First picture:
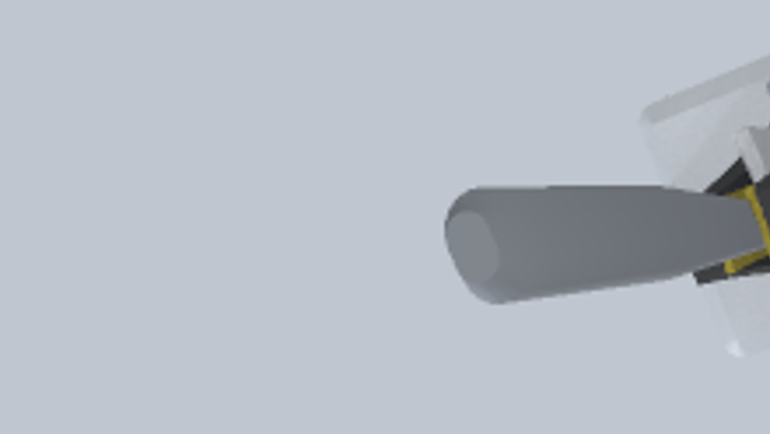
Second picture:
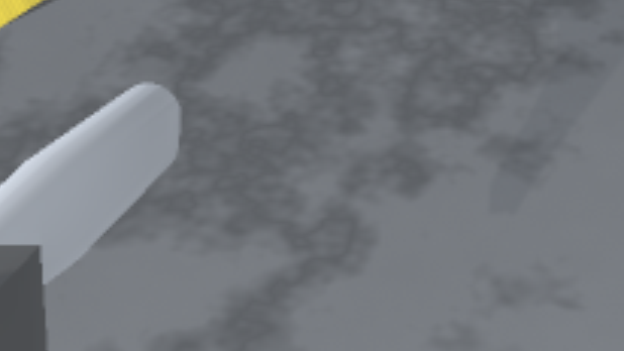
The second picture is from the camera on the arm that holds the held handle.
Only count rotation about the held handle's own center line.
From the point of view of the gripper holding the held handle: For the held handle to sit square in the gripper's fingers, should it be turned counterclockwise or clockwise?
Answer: Counterclockwise

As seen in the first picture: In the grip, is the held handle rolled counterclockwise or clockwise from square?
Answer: Counterclockwise

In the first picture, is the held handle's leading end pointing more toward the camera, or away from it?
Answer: Toward

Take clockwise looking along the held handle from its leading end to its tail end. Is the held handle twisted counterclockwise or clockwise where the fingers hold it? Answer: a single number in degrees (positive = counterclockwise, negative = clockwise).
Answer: 5
